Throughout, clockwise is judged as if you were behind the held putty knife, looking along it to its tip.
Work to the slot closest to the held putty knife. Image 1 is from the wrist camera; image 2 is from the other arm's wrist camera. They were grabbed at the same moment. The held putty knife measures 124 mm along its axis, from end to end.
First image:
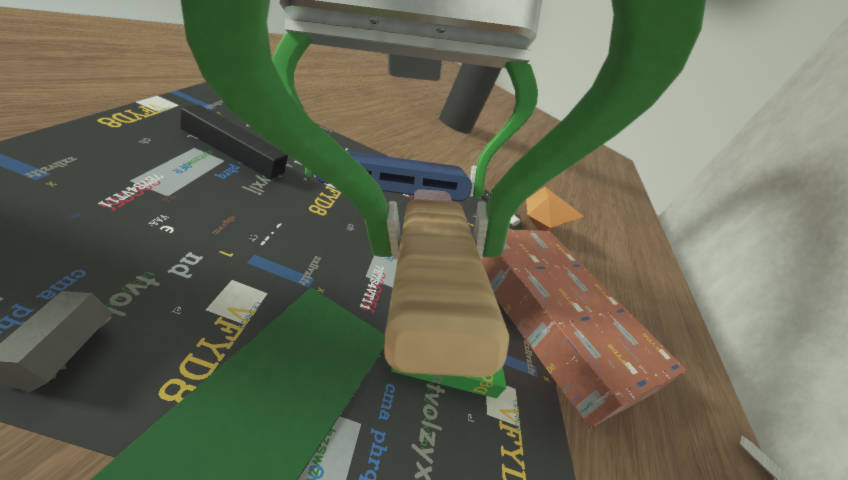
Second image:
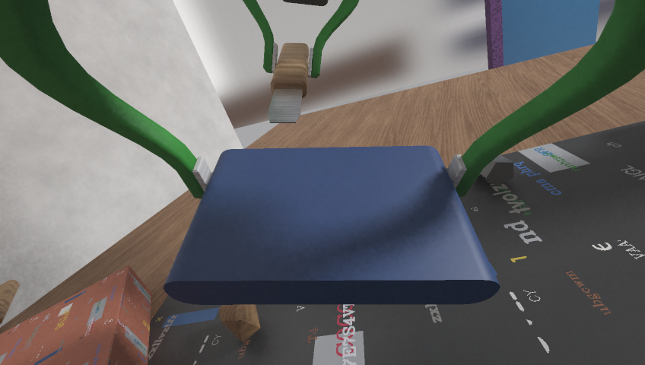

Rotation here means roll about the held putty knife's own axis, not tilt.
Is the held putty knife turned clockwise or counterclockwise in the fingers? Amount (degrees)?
5° clockwise
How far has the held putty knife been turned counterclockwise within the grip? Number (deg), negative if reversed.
-5
